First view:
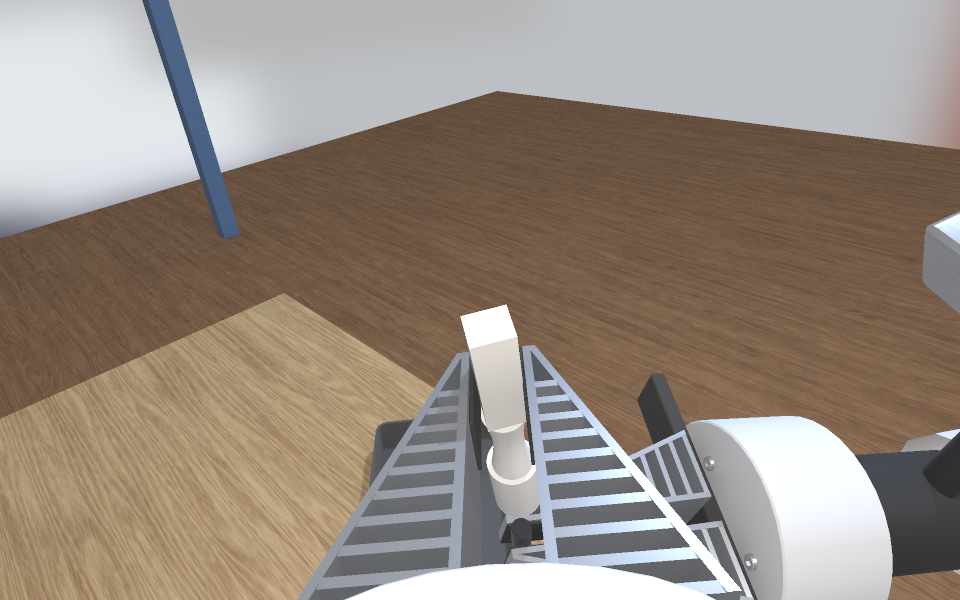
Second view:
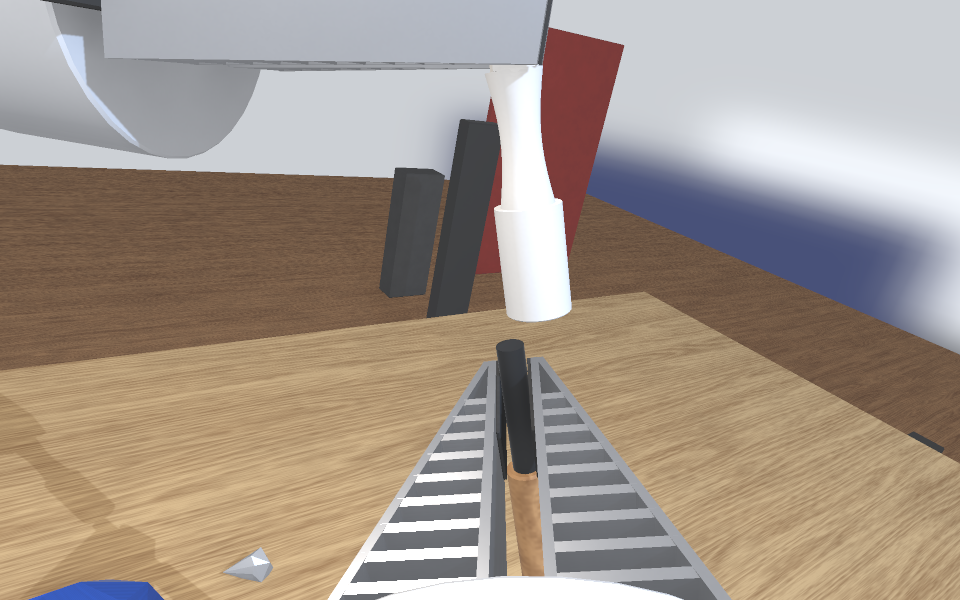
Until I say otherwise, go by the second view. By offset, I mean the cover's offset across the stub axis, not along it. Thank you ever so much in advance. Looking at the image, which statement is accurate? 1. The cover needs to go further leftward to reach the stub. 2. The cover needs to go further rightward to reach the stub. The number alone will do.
1
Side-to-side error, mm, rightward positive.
8 mm
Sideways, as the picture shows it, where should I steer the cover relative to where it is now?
Further left
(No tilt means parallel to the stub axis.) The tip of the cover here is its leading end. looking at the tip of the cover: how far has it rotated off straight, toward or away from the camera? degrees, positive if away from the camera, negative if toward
-3°
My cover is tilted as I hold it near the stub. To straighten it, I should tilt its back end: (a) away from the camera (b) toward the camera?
b
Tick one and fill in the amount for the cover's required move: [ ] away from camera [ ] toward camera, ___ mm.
Away from camera, 1 mm
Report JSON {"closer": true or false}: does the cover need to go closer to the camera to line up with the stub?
{"closer": false}
